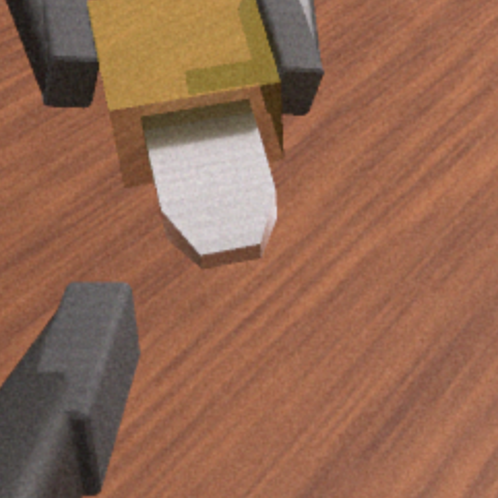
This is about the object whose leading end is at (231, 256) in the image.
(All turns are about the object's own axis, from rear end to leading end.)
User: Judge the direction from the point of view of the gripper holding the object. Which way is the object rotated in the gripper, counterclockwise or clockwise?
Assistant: Clockwise
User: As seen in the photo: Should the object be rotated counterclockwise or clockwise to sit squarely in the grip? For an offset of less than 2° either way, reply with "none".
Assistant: Clockwise
